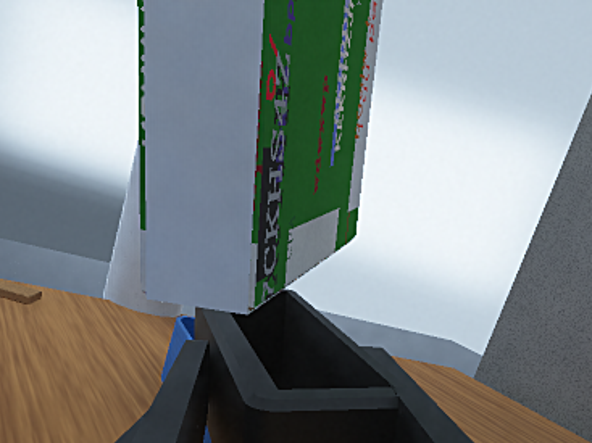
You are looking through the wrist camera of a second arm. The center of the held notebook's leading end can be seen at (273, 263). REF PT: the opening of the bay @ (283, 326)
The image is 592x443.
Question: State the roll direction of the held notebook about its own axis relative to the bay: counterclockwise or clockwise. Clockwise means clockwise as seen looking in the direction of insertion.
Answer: clockwise
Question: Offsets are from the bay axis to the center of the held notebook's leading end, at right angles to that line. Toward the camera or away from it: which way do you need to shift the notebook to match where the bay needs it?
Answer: Away
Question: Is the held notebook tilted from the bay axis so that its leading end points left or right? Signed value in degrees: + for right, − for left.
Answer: -0.7
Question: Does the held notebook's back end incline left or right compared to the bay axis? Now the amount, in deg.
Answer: right, 0.7°
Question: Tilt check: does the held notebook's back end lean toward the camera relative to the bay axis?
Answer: yes
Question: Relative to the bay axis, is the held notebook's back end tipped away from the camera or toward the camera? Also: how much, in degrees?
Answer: toward, 2.6°
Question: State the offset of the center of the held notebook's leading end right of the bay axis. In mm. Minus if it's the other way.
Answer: -3
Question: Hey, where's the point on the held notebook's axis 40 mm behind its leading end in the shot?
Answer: (288, 52)
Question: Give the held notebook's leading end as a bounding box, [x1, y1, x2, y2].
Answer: [147, 234, 351, 313]
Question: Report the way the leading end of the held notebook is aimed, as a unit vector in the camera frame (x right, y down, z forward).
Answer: [-0.06, 0.92, 0.38]
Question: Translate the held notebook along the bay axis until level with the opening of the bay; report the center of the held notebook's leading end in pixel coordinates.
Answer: (270, 330)
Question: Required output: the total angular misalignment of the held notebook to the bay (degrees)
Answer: 2.7°
